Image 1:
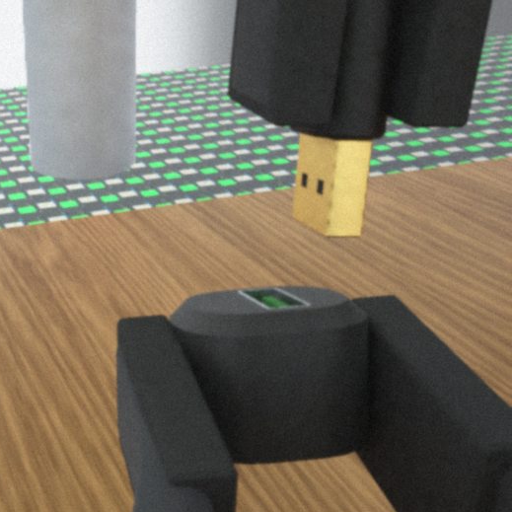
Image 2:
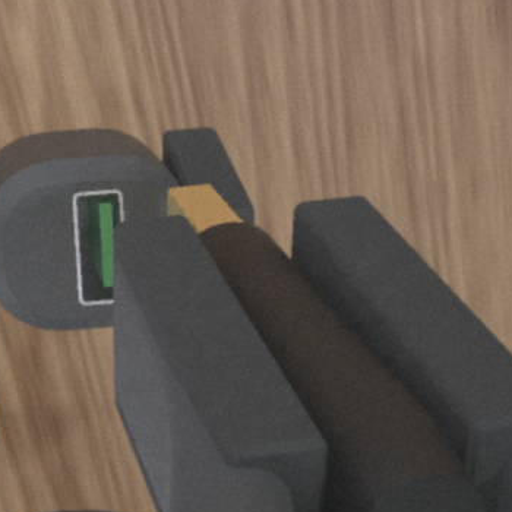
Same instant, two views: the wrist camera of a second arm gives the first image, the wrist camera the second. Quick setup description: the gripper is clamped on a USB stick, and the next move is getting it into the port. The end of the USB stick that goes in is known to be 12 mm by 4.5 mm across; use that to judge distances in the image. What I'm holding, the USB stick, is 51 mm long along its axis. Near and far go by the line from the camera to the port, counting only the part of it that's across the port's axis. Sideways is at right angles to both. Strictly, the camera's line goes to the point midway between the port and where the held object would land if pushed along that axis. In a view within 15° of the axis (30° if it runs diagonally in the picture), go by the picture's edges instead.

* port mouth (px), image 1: x=272, y=297
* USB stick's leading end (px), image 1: x=324, y=227
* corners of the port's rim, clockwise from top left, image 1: x=239, y=291, x=274, y=288, x=308, y=305, x=270, y=308
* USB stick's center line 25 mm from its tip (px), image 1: x=346, y=25
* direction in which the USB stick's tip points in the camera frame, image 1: [-0.01, 0.97, 0.26]
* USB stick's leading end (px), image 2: x=189, y=239
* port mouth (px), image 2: x=100, y=247
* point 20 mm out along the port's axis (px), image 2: x=129, y=309
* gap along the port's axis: 8.1 mm
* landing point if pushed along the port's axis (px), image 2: x=173, y=218
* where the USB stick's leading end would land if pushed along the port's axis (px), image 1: x=326, y=289
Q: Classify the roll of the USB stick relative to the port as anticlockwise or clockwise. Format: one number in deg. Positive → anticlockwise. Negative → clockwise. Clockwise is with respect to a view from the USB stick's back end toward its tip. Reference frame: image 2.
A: 0
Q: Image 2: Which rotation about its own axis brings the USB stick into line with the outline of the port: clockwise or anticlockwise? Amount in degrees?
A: 0 deg
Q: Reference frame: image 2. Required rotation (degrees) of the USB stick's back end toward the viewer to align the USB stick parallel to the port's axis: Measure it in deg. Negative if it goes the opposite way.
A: 9
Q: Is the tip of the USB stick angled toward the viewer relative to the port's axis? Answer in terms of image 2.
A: yes
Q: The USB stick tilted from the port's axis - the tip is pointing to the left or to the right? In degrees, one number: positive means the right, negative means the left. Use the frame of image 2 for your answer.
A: -1
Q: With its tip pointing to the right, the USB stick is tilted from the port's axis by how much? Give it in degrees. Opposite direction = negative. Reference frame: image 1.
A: -7
